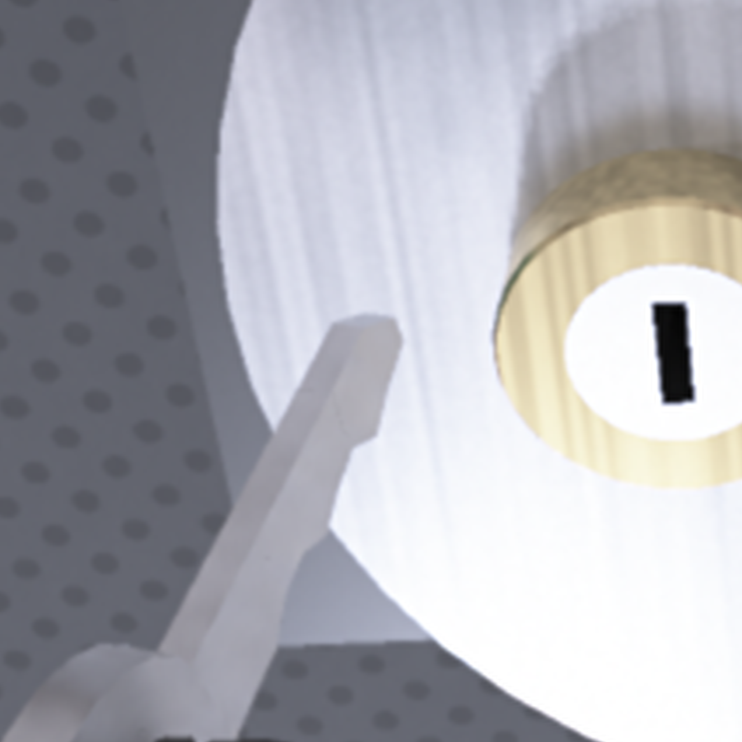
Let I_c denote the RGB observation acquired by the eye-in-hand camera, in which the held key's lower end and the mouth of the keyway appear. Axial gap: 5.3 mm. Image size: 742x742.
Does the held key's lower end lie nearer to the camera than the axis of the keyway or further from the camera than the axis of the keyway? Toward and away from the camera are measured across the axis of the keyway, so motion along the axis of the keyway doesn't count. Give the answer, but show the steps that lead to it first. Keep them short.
Tip at (384, 326), keyway at (673, 353)
Gap along the axis ≈ 5.3 mm
Pushed straight in, it lands at (401, 274)
Its miss has a component of 29.2 px nearer to the camera
Scale that way ≈ 12.35 px/mm
Offset = 29.2 / 12.35 = 2.4 mm
=> nearer
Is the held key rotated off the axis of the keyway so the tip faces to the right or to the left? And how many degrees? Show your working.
Tip at (384, 326)
20 mm back along its center line: (232, 628)
If it were straight, that would be at (302, 572)
The difference has a component of 64.4 px to the left
At about 19.14 px/mm, that's 64.4 / 19.14 = 3.4 mm
Its rear end leans asin(3.4 / 20) = 10° that way, so its tip points to the right
=> right, 10 degrees
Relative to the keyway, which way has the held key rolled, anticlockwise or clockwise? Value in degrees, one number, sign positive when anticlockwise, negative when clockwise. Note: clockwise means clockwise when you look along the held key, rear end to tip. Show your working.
Across its tip, its midline runs from (368, 324) to (400, 329)
Matched to the keyway, that would run from (368, 324) to (400, 329)
So it's rolled about 0°
=> 0
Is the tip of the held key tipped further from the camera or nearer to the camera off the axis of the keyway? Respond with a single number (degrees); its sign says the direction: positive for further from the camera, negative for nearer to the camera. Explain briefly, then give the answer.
Tip at (384, 326)
20 mm back along its center line: (232, 628)
If it were straight, that would be at (302, 572)
The difference has a component of 85.5 px further from the camera
At about 14.01 px/mm, that's 85.5 / 14.01 = 6.1 mm
Its rear end leans asin(6.1 / 20) = 18° that way, so its tip points nearer to the camera
=> -18
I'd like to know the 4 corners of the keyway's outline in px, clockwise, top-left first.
(649, 301), (687, 299), (697, 404), (660, 405)
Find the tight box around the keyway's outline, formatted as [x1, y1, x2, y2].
[649, 299, 697, 405]
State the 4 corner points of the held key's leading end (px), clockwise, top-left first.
(364, 312), (395, 316), (404, 341), (373, 336)
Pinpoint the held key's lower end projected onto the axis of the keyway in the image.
(668, 408)
